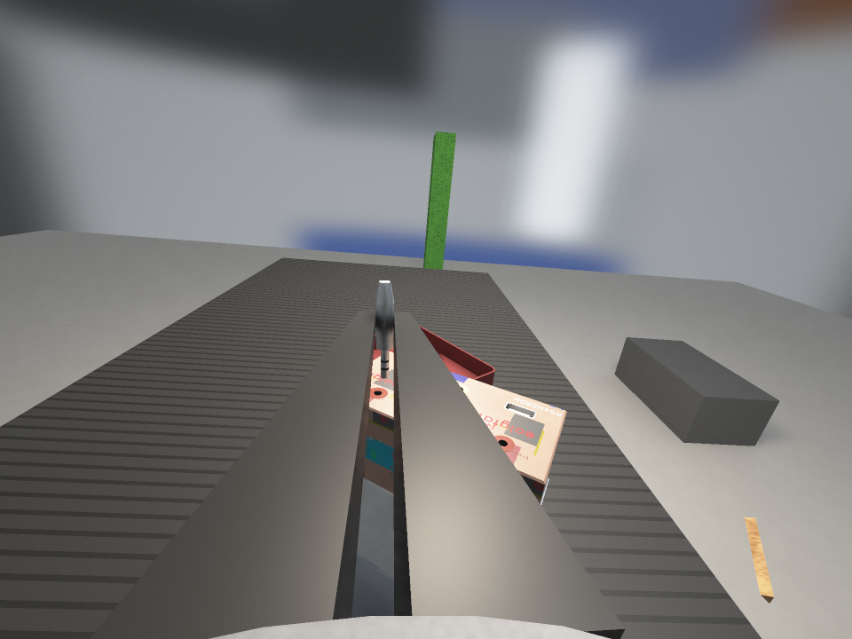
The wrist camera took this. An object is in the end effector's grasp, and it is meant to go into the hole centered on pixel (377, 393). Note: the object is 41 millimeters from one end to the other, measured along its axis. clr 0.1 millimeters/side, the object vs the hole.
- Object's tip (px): (384, 377)
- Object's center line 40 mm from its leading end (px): (384, 285)
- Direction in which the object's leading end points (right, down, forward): [-0.04, 0.95, 0.31]
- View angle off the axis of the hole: 56 degrees
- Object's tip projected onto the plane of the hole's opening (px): (383, 405)
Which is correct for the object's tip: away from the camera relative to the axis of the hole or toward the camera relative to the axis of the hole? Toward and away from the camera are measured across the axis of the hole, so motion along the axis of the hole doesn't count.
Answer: Toward
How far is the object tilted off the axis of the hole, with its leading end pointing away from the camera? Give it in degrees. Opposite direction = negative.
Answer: -5
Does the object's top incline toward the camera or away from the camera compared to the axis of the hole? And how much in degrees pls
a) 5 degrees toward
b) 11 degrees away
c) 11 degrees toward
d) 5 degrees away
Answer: d
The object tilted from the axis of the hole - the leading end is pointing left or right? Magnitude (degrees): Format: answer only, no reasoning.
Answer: Right, 2 degrees
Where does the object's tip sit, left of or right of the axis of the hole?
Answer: Right
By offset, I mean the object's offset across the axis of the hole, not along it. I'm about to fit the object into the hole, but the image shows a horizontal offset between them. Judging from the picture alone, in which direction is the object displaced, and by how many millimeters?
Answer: Right, 2.8 mm.
